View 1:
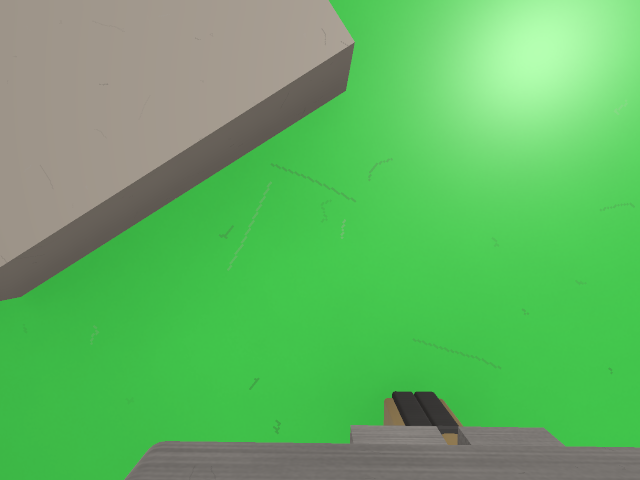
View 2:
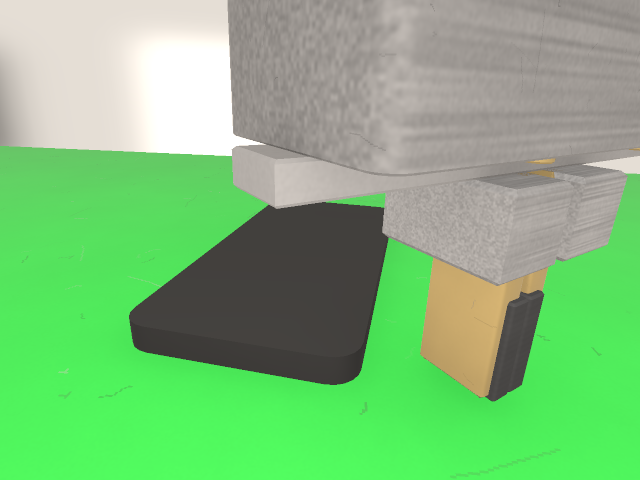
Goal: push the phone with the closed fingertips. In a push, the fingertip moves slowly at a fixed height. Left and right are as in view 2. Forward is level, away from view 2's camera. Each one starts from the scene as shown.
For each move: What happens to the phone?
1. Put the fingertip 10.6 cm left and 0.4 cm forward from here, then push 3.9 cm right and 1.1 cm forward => It slides, and turns counterclockwise by about 10° (seen from above).
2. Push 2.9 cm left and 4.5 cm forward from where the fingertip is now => It slides, and turns clockwise by about 15° (seen from above).
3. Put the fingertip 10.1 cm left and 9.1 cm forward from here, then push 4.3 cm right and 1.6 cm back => It slides along with almost no turn.
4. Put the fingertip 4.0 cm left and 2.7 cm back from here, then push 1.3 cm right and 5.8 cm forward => It slides, and turns counterclockwise by about 10° (seen from above).
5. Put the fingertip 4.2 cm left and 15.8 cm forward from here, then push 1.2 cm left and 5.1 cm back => It slides, and turns counterclockwise by about 10° (seen from above).
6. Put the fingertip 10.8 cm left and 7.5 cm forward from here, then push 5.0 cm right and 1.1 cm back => It slides, and turns counterclockwise by about 15° (seen from above).
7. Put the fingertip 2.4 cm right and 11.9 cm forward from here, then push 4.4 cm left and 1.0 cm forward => It slides, and turns counterclockwise by about 20° (seen from above).
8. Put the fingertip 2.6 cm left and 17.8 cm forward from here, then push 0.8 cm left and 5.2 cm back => It slides along with almost no turn.
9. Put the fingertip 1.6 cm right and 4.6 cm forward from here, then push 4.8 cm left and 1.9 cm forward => It slides along with almost no turn.
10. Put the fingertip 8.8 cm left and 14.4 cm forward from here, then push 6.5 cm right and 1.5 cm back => It slides, and turns clockwise by about 30° (seen from above).
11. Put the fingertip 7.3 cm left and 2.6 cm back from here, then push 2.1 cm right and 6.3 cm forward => It slides along with almost no turn.
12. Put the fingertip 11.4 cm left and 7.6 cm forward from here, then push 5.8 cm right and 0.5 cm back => It slides along with almost no turn.
